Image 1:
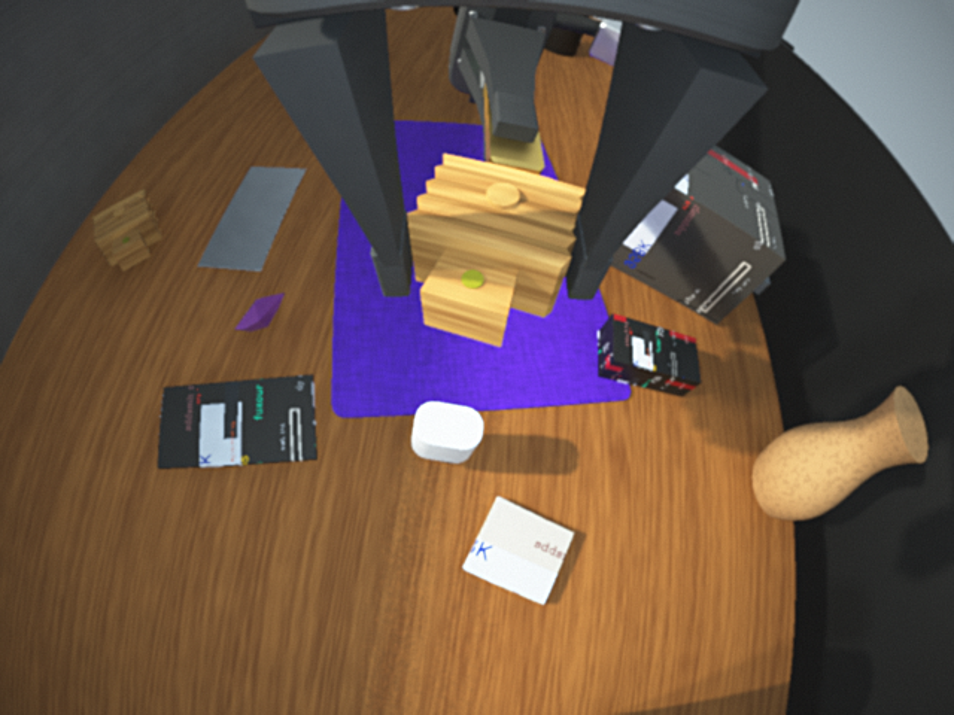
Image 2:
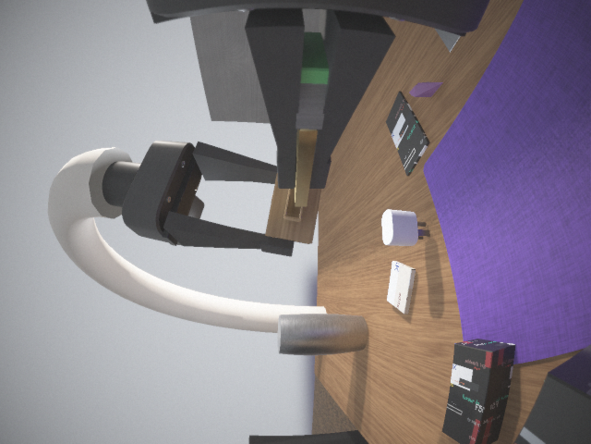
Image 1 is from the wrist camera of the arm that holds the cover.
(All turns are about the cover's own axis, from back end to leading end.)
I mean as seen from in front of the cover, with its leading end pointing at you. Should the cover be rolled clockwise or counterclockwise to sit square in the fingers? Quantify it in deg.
0°
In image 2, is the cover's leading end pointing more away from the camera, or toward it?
toward
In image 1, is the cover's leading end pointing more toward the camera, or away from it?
away
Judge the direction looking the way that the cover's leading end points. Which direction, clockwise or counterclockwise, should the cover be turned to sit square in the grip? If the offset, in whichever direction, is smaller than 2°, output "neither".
neither
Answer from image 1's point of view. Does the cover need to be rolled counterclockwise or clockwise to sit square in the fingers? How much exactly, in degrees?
0°
